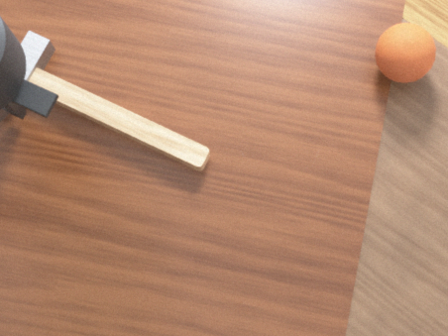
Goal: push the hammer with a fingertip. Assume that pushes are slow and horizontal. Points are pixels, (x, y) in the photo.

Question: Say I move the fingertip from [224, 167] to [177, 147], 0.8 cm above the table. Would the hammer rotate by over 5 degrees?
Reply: No
